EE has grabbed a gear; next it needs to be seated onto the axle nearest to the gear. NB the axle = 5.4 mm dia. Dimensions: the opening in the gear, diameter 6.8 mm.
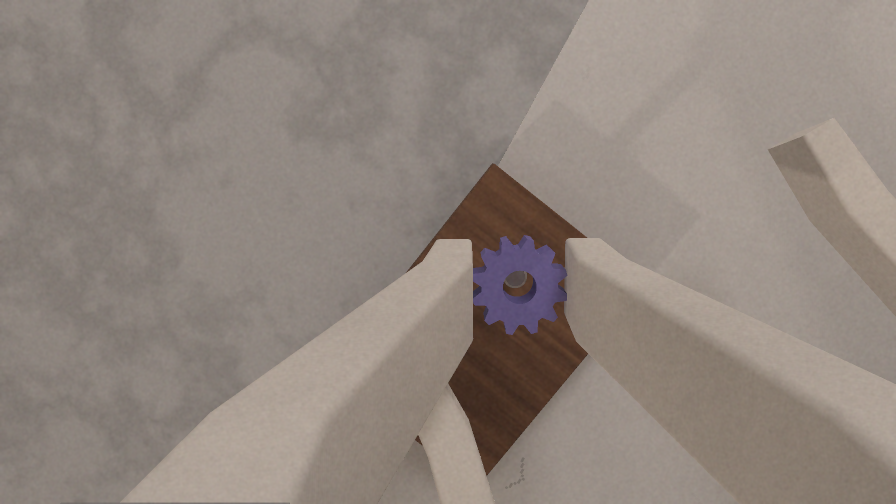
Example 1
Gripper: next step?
It's lined up and straight, so push it straight on.
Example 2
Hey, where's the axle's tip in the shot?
(515, 276)
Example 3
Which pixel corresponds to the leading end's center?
(516, 280)
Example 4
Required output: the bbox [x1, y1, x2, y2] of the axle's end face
[505, 266, 525, 286]
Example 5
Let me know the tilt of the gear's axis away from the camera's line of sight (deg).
9
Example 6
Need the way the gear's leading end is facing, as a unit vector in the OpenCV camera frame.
[0.02, -0.11, 0.99]
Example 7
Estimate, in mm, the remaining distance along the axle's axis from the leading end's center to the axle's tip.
Hard to tell from nearly end-on: probably 2 to 20 mm. A look from the side would settle it.
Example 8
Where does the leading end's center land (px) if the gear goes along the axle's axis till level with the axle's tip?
(515, 276)
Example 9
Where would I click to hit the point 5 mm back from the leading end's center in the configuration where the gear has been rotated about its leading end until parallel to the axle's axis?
(518, 284)
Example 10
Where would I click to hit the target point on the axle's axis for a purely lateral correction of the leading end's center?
(517, 280)
